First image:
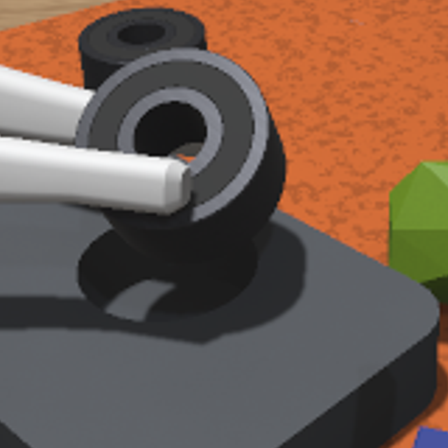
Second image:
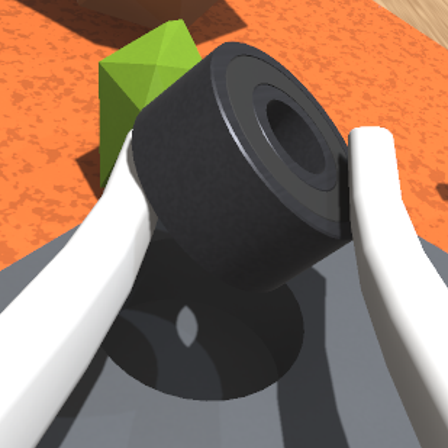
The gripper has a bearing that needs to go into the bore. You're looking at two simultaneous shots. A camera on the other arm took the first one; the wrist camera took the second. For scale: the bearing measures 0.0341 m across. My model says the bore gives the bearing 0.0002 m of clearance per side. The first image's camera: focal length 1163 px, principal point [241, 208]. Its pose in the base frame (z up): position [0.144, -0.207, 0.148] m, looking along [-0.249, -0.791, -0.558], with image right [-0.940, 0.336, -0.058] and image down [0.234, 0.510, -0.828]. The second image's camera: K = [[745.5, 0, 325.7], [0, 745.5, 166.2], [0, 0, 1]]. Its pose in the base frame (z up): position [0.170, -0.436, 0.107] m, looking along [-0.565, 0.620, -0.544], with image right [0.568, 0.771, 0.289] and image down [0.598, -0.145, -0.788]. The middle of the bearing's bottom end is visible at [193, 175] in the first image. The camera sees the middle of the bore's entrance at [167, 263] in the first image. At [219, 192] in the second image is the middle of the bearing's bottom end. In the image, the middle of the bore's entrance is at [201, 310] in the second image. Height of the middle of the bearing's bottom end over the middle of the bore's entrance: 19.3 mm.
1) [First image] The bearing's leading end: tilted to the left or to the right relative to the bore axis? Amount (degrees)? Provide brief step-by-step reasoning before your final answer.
Leading end at [193, 175]
10 mm back along its center line: [178, 150]
If it were straight, that would be at [188, 126]
The difference has a component of 12.4 px to the left
At about 5.78 px/mm, that's 12.4 / 5.78 = 2.1 mm
Its top leans asin(2.1 / 10) = 12° that way, so its leading end points to the right
Answer: right, 12°
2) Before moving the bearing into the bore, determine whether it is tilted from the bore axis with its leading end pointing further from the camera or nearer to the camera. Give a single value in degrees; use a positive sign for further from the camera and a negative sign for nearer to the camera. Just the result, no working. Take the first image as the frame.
+31
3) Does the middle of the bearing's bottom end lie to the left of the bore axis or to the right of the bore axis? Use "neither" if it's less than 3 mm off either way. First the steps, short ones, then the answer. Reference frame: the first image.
Leading end at [193, 175], bore at [167, 263]
Gap along the axis ≈ 19.3 mm
Pushed straight in, it lands at [201, 261]
Its miss has a component of 34.1 px to the right
Scale that way ≈ 5.3 px/mm
Offset = 34.1 / 5.3 = 6.4 mm
Answer: right
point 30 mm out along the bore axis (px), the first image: [151, 125]
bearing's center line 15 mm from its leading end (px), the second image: [292, 139]
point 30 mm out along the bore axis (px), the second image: [243, 163]
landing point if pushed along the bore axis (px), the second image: [194, 281]
